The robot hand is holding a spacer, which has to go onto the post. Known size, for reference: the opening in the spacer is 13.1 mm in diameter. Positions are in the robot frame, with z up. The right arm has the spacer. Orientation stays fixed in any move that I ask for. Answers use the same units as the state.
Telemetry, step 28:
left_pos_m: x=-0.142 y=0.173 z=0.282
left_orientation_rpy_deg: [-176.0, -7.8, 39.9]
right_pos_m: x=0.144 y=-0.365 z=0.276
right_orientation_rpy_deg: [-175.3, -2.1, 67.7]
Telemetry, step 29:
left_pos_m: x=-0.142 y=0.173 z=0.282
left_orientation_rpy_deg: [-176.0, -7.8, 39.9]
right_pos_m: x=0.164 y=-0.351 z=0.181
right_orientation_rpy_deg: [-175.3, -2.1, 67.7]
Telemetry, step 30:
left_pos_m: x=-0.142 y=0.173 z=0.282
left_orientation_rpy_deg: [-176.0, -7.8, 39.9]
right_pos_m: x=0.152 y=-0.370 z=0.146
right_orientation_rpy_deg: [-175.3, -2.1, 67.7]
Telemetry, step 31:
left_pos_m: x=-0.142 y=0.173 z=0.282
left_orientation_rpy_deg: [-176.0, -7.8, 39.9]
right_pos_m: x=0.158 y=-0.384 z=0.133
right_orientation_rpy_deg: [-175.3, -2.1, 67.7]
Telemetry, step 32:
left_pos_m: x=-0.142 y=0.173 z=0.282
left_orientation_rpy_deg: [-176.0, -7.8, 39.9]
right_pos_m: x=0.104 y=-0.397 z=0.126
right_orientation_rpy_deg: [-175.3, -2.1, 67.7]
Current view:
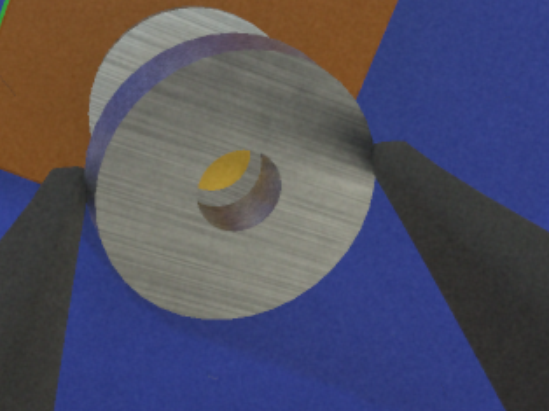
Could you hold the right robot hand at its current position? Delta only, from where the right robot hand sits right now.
x=0.000 y=0.000 z=0.000
